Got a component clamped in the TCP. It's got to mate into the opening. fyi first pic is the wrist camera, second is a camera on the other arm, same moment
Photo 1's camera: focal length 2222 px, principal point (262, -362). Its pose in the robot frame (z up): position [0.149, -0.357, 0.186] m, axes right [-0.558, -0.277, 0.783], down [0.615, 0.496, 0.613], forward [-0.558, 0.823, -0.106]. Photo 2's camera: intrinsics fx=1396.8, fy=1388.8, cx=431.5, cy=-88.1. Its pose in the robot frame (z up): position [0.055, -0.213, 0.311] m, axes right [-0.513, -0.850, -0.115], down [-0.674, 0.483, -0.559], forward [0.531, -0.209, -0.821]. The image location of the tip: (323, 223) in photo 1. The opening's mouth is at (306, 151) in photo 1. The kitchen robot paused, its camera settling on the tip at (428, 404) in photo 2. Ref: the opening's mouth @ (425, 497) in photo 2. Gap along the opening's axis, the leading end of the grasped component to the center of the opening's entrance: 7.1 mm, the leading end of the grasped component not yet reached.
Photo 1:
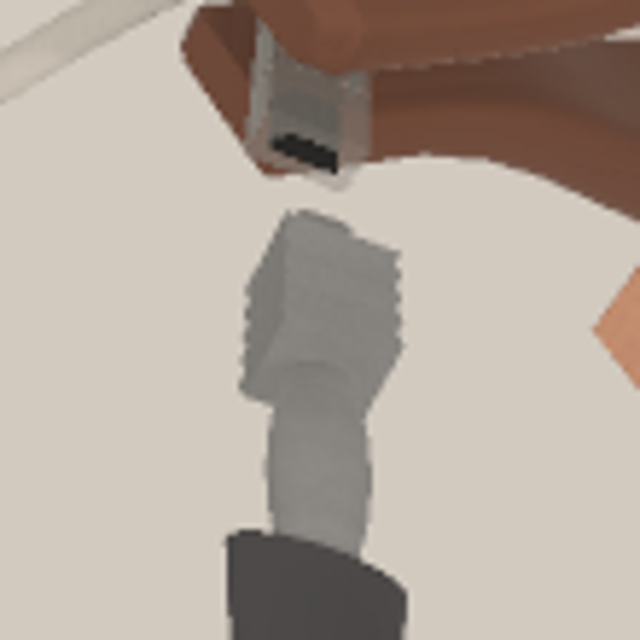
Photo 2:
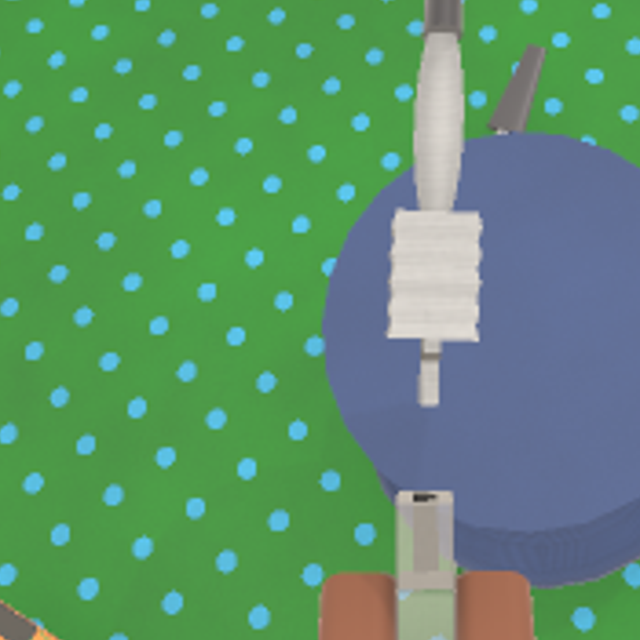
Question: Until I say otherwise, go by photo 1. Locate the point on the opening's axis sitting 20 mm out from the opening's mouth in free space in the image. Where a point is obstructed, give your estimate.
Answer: (292, 358)
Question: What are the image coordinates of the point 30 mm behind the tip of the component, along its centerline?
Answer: (317, 570)
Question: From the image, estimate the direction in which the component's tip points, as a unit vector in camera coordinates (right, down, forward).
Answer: [0.04, -0.39, 0.92]
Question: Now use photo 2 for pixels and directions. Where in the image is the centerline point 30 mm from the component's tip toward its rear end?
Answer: (442, 34)
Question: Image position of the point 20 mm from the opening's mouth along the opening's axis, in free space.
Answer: (422, 239)
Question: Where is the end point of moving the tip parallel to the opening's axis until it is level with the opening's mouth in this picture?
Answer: (429, 499)
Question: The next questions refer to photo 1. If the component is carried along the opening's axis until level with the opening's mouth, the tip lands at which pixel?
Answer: (326, 155)
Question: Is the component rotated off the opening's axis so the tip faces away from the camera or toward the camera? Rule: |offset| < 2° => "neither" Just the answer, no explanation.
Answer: away
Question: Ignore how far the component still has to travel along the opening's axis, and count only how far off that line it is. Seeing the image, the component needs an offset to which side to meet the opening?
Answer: The left
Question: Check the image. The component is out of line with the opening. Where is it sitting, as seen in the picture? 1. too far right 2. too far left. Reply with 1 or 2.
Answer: 1
